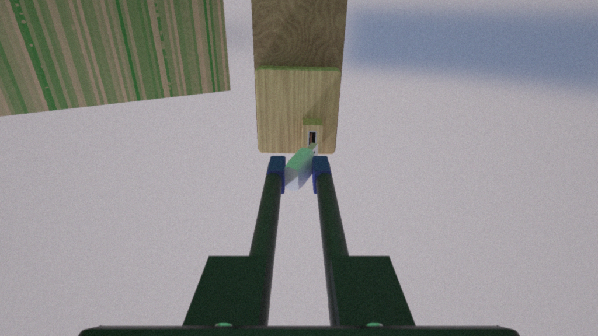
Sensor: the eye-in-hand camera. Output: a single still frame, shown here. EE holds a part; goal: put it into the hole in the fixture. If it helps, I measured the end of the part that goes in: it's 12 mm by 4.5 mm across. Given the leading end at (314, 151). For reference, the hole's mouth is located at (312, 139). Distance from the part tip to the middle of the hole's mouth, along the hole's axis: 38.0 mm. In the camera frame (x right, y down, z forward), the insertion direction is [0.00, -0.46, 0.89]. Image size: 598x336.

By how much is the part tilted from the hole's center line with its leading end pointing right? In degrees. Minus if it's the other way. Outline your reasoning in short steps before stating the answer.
Leading end at (314, 151)
30 mm back along its center line: (294, 175)
If it were straight, that would be at (316, 172)
The difference has a component of 23.1 px left
At about 1.75 px/mm, that's 23.1 / 1.75 = 13.2 mm
Its tail end leans asin(13.2 / 30) = 26° that way, so its leading end points right
Answer: 26

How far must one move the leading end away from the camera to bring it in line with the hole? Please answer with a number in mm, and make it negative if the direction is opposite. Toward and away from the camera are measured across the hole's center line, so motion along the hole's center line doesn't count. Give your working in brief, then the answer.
Leading end at (314, 151), hole at (312, 139)
Gap along the axis ≈ 38.0 mm
Pushed straight in, it lands at (312, 130)
Its miss has a component of 8.7 px closer to the camera
Scale that way ≈ 1.22 px/mm
Offset = 8.7 / 1.22 = 7.1 mm
Answer: 7.1

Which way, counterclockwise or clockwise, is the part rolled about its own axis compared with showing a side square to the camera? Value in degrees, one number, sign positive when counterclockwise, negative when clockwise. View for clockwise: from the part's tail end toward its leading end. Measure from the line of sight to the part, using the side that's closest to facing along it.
33

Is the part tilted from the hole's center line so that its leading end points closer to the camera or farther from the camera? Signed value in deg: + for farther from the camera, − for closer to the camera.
-4

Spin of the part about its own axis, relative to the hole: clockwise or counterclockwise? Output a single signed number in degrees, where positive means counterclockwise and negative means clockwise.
1

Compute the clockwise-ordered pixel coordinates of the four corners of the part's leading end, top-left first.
(311, 142), (317, 143), (317, 159), (311, 158)

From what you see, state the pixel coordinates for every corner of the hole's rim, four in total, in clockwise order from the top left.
(309, 131), (315, 132), (315, 147), (308, 146)

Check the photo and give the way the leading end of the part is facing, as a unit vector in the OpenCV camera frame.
[0.43, -0.51, 0.74]

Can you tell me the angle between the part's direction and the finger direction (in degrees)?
27°

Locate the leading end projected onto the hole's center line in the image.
(314, 161)

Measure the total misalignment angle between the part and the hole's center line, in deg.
26°
